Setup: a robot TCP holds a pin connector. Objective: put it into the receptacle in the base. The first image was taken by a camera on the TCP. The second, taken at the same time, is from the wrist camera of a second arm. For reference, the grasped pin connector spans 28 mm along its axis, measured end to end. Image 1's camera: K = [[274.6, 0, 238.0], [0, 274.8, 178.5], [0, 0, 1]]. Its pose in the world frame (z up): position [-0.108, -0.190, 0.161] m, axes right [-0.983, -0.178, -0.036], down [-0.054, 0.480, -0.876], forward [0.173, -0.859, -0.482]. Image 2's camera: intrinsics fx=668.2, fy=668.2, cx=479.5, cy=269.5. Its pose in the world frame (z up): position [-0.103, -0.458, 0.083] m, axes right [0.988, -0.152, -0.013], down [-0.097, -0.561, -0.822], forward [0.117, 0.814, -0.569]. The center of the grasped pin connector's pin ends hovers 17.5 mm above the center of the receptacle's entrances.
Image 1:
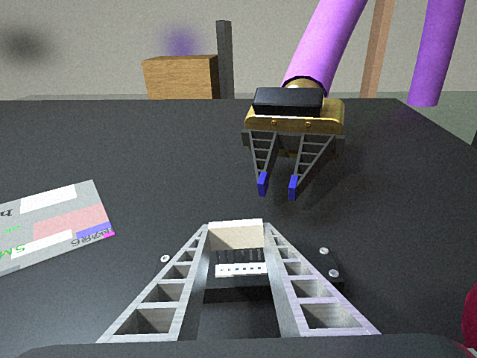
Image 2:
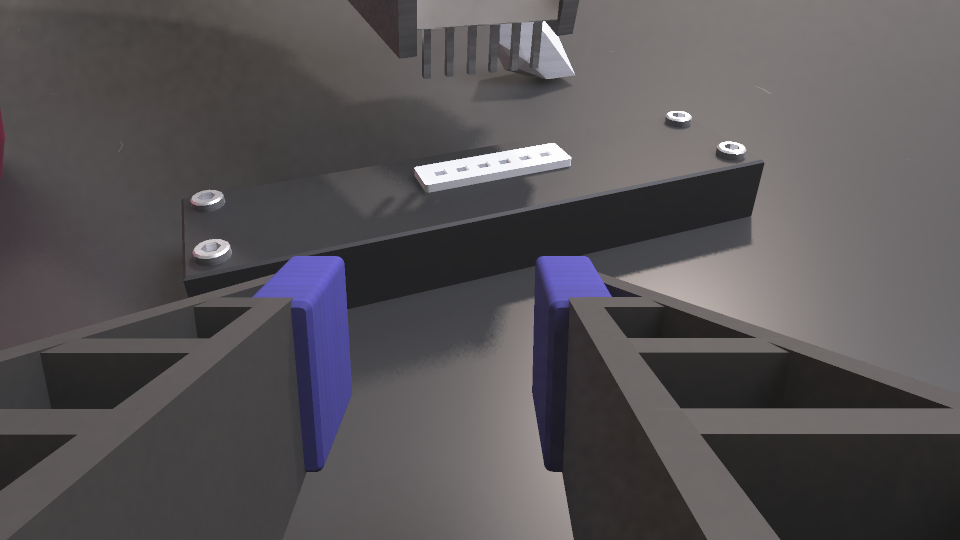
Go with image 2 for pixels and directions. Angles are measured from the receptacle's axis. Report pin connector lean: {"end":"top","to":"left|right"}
{"end":"top","to":"right"}

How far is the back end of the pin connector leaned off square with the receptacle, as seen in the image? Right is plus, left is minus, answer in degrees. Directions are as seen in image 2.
3°

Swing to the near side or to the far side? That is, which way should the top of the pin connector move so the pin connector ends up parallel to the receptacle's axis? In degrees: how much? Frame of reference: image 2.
2° to the far side

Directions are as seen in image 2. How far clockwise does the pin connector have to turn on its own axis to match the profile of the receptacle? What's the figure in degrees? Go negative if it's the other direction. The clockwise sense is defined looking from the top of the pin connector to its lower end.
-1

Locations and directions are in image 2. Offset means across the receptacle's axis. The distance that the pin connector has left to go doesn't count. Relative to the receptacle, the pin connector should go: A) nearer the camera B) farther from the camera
A

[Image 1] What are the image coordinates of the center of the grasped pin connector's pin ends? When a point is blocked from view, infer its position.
(239, 260)

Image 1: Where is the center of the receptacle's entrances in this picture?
(240, 268)

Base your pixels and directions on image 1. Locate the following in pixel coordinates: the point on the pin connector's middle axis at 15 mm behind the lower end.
(237, 241)

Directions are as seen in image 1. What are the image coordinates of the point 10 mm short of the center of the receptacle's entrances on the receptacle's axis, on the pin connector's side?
(240, 257)

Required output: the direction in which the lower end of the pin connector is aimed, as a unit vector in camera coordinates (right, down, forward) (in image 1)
[0.08, 0.90, 0.43]

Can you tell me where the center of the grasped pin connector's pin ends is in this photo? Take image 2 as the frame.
(481, 72)

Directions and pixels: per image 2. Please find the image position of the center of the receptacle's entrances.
(493, 162)

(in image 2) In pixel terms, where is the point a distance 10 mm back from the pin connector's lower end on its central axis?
(483, 26)

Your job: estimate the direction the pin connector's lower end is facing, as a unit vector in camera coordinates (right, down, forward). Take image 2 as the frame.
[-0.04, 0.80, 0.60]

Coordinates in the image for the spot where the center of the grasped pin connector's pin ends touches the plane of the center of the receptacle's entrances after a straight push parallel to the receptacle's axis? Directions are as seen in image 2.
(482, 145)

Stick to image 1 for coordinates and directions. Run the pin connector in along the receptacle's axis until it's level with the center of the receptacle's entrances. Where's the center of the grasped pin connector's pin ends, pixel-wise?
(239, 280)

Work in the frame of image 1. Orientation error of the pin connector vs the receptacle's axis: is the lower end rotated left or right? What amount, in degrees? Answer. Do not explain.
2° right

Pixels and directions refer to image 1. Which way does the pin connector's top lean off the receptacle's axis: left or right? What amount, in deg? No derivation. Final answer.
2° left
